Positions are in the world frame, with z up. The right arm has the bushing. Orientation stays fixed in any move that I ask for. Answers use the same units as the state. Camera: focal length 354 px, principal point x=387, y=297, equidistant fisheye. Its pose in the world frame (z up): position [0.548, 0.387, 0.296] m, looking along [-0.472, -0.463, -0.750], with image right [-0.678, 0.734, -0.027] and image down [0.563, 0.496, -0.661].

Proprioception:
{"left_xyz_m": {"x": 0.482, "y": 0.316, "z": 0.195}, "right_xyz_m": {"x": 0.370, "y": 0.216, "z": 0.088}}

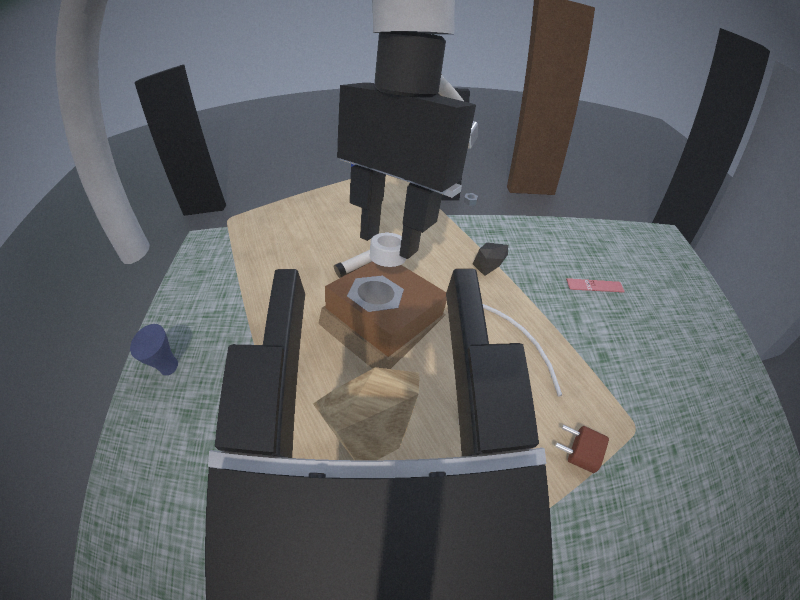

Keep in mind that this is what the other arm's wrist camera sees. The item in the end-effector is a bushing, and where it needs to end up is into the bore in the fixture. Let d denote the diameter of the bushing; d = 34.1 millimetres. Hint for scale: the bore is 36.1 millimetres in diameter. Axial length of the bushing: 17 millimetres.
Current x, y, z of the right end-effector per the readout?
{"x": 0.370, "y": 0.216, "z": 0.088}
